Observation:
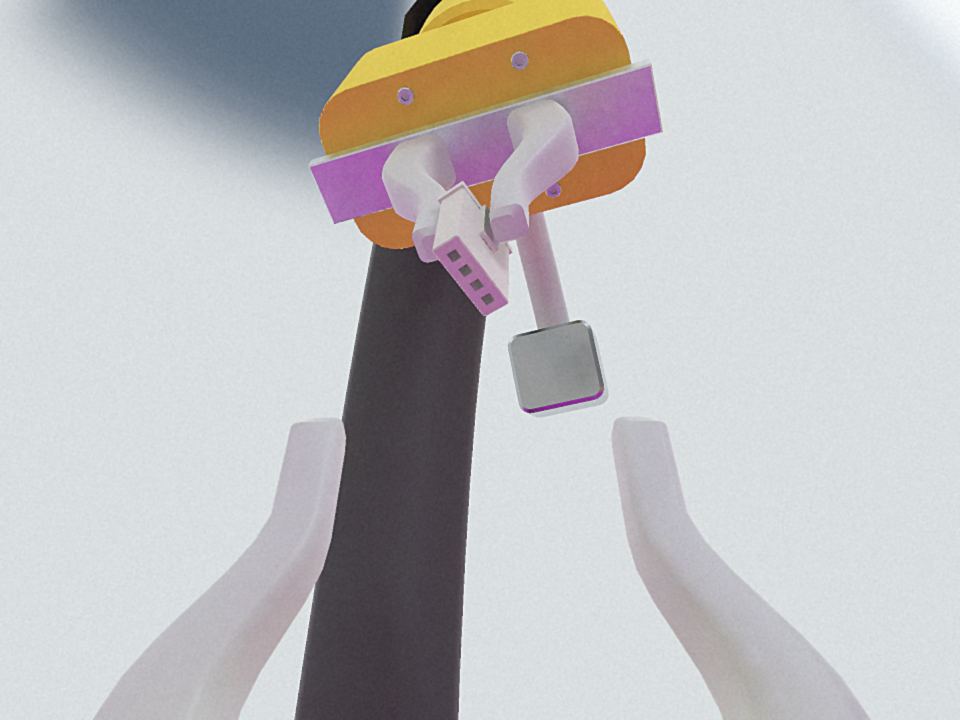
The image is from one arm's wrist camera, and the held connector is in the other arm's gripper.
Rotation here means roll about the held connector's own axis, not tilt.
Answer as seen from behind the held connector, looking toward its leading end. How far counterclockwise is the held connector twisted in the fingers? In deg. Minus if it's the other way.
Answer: -18
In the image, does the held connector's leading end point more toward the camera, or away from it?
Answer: toward
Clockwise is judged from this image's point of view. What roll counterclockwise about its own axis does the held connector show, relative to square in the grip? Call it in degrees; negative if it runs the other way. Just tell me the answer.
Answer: 18
